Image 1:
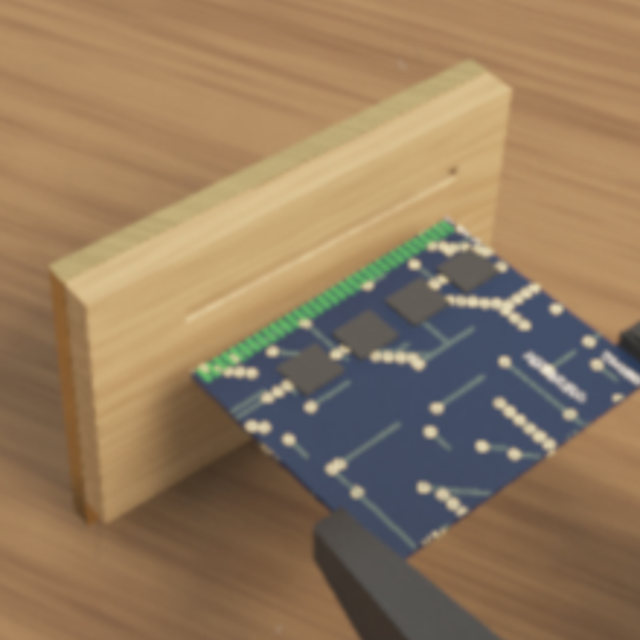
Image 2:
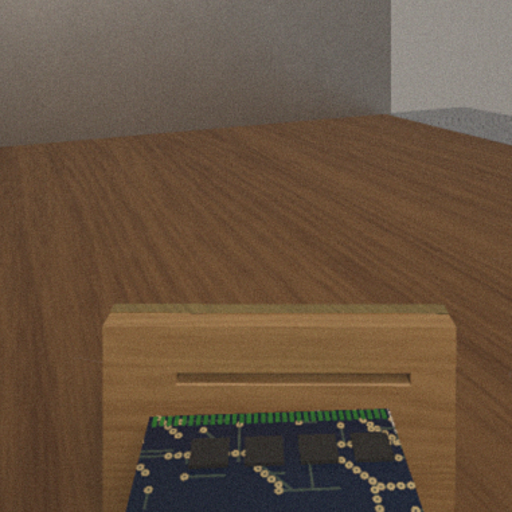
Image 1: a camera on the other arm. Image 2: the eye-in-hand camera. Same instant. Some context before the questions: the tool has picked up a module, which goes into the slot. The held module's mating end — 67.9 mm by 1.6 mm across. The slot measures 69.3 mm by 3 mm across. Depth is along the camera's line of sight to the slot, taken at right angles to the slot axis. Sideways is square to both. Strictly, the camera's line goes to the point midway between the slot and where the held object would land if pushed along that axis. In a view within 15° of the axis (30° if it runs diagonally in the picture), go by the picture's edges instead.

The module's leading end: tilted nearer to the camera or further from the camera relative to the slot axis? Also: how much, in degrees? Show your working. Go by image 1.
If it were straight, the module would be seen about 58° from end-on
It's seen about 61° from end-on
Its tail end leans 61 - 58 = 3° further from the camera, so its leading end points nearer to the camera
Answer: nearer, 3 deg
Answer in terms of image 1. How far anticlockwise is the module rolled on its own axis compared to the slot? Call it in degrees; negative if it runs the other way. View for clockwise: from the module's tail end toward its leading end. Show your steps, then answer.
Across its leading end, its midline runs from (194, 371) to (441, 222)
Matched to the slot, that would run from (194, 371) to (441, 222)
So it's rolled about 0°
Answer: 0
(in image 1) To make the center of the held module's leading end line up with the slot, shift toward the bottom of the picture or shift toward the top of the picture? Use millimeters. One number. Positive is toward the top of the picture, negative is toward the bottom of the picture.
8.6
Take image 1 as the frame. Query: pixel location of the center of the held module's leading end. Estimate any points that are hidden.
(323, 293)
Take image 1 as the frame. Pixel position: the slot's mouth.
(328, 239)
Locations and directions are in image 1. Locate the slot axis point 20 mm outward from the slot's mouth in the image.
(394, 296)
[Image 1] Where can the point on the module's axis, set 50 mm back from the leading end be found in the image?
(508, 450)
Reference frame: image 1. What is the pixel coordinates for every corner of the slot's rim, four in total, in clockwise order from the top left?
(187, 308), (456, 166), (455, 177), (187, 319)
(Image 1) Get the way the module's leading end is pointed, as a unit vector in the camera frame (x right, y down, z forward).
[-0.62, -0.52, 0.59]
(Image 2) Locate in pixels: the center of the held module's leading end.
(270, 414)
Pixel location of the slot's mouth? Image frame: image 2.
(293, 379)
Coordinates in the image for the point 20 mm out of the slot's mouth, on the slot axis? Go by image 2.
(295, 429)
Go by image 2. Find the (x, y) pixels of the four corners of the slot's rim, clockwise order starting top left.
(176, 373), (409, 374), (409, 384), (176, 384)
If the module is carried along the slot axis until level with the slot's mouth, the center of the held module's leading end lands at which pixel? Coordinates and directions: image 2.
(270, 397)
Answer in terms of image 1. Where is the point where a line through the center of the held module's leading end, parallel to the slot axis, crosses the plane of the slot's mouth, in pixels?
(301, 273)
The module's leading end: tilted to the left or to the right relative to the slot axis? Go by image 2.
left
